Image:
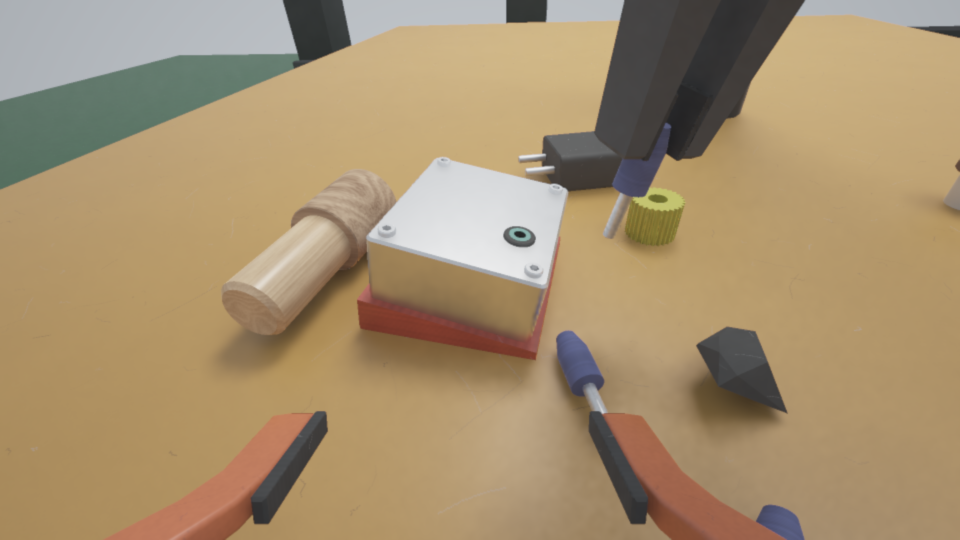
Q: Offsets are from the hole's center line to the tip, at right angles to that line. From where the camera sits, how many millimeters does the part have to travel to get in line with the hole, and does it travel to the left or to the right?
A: 28.2 mm, to the left
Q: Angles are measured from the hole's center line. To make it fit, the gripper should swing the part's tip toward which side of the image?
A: Right
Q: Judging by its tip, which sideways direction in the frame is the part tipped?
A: Left
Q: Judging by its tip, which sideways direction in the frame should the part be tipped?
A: Right
